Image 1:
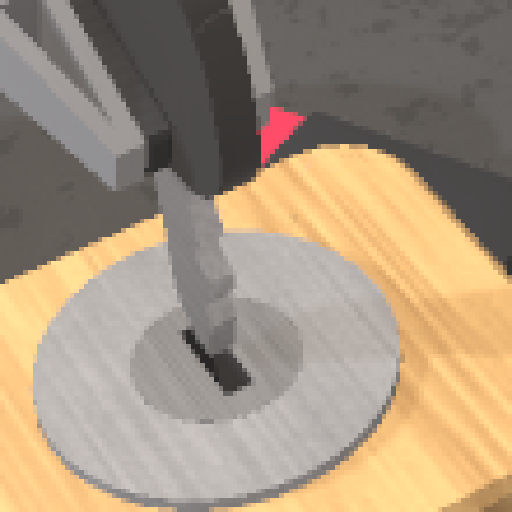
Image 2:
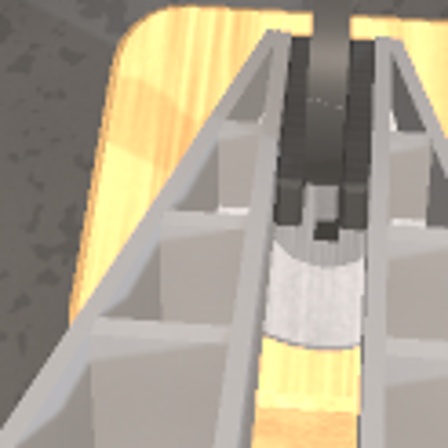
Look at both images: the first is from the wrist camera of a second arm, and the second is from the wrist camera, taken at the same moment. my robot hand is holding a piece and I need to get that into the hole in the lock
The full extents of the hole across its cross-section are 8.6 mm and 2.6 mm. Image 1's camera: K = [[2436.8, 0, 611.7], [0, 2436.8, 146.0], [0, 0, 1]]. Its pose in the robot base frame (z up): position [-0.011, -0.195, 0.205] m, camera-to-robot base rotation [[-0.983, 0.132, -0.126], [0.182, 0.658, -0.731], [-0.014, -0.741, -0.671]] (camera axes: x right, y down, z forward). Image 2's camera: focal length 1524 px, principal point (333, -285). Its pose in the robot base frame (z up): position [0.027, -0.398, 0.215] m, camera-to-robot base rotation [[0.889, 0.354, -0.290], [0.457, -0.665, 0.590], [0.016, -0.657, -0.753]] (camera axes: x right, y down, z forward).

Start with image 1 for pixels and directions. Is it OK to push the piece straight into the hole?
Yes. It's lined up and straight, so slide it straight in.
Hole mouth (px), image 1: (216, 357)
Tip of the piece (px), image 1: (215, 342)
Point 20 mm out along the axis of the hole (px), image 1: (184, 181)
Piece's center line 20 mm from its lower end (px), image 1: (183, 163)
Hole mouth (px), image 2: (328, 202)
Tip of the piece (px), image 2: (327, 194)
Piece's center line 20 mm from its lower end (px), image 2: (330, 107)
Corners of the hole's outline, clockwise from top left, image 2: (318, 163), (342, 165), (338, 242), (313, 240)
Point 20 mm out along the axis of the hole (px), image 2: (331, 117)
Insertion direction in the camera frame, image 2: [-0.02, 0.66, 0.75]
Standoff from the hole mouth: 0.0018 m
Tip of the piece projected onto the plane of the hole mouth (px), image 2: (327, 201)
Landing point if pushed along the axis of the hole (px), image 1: (218, 357)
